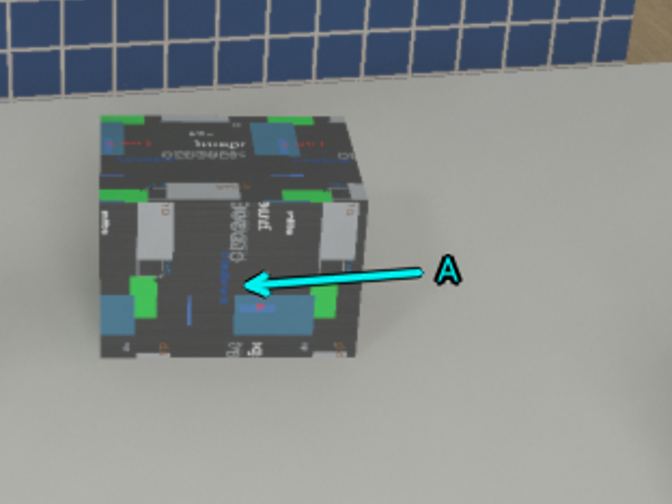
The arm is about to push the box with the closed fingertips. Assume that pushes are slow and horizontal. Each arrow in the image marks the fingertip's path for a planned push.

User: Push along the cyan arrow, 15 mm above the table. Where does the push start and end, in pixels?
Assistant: From (419, 272) to (248, 285)

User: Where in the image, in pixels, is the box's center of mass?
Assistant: (225, 233)

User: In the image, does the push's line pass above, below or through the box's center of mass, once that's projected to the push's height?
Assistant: Below it

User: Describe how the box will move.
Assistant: It slides, and turns clockwise by about 10° (seen from above).
